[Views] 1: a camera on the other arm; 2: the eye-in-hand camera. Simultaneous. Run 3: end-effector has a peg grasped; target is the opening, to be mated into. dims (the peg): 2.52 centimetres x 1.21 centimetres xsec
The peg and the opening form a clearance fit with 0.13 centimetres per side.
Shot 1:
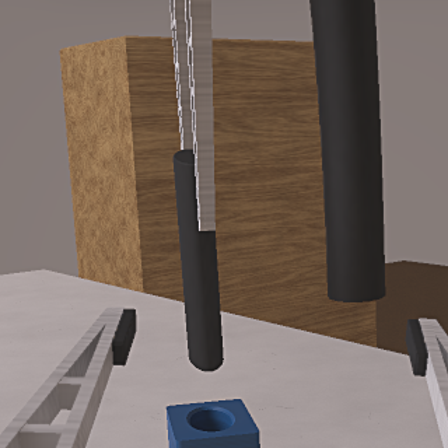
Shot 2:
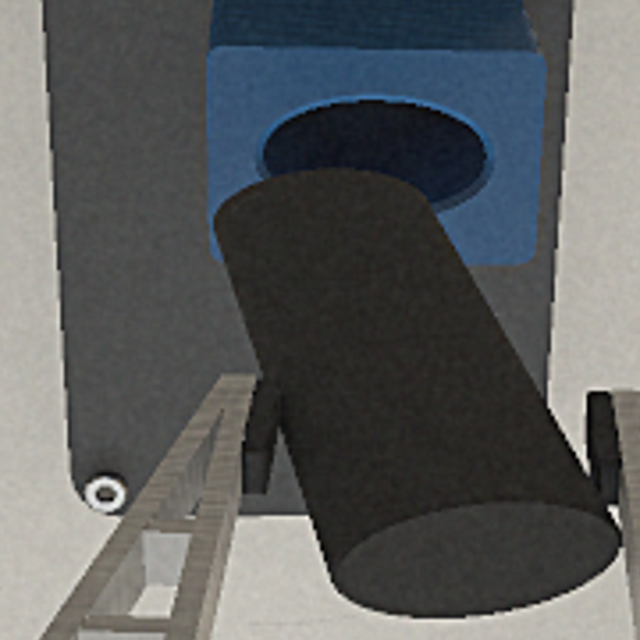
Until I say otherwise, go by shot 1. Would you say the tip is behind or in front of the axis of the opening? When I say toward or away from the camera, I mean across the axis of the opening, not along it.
behind
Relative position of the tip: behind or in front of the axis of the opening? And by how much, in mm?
behind, 6.9 mm
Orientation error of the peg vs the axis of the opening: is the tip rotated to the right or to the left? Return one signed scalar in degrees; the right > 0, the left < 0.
0.7
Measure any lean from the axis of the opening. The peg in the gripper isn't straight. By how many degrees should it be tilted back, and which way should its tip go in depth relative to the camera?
9.8°, tip toward the camera
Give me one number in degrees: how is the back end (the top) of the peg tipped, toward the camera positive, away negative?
+9.8°
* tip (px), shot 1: (206, 357)
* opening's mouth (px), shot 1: (210, 418)
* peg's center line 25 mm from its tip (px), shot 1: (201, 291)
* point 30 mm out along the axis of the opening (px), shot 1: (205, 334)
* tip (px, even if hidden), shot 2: (322, 216)
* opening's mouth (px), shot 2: (375, 159)
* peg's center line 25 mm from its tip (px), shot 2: (366, 312)
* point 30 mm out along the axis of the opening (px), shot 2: (386, 253)
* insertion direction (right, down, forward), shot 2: [-0.10, -0.45, 0.89]
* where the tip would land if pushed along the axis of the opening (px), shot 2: (320, 155)
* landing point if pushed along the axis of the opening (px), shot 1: (209, 412)
